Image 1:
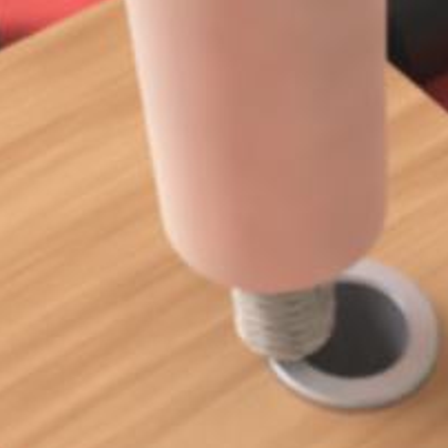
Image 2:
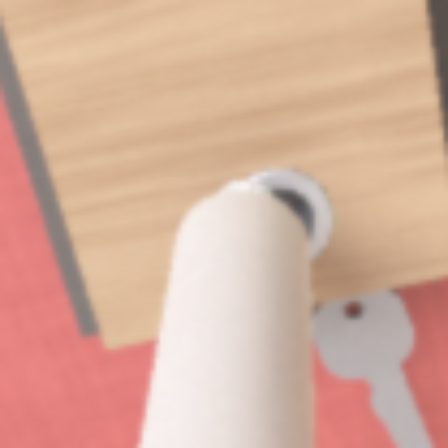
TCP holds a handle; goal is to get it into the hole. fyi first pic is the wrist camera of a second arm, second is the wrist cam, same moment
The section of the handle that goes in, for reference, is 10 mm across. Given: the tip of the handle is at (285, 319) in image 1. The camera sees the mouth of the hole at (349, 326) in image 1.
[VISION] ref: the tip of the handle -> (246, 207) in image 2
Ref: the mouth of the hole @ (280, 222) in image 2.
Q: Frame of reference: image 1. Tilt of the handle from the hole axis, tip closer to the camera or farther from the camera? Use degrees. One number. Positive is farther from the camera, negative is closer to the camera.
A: 2
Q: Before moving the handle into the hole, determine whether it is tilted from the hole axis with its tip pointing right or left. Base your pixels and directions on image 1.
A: Right
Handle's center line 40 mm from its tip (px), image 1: (259, 27)
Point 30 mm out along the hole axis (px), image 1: (369, 113)
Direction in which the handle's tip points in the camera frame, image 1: [0.07, 0.72, 0.69]
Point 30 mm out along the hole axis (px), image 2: (295, 306)
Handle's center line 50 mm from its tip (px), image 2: (235, 352)
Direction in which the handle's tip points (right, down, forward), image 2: [0.00, -0.56, 0.83]
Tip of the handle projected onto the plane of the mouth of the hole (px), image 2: (246, 206)
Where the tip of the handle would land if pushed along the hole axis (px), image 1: (285, 322)
